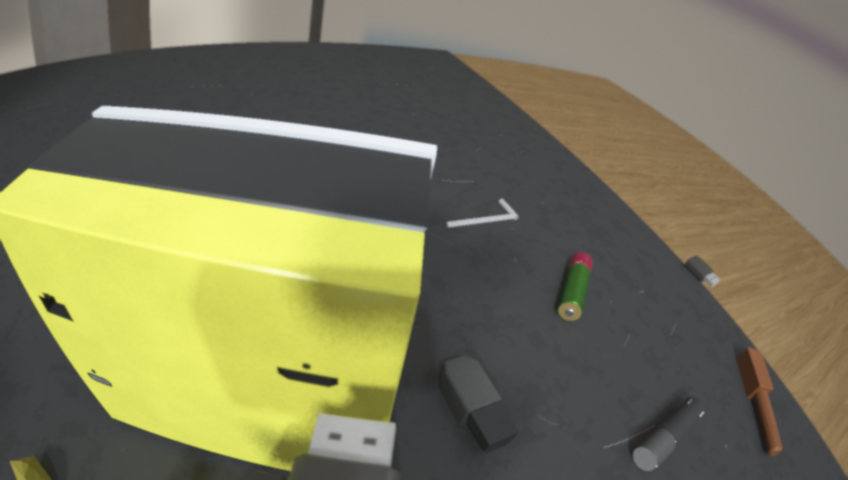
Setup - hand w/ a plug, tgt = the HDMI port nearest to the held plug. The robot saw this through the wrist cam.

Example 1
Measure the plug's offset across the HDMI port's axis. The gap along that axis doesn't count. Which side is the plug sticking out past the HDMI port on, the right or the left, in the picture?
right
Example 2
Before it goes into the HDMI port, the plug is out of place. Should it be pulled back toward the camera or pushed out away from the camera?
Pushed out
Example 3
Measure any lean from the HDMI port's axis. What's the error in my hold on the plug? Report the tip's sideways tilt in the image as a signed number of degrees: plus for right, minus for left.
2°
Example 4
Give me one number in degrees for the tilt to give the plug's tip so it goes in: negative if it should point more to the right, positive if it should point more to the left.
+2°
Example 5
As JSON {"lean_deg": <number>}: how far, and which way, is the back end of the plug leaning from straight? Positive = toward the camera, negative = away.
{"lean_deg": -2}
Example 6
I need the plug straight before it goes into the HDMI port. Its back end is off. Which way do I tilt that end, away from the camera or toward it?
Toward the camera.
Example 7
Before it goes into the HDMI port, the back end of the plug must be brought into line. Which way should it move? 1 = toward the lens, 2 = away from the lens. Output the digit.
1
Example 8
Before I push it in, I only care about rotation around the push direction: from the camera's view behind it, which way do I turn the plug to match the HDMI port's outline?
Clockwise
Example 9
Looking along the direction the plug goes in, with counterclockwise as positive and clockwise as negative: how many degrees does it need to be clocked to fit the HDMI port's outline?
-8°
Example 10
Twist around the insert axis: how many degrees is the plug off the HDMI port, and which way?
8°, counterclockwise
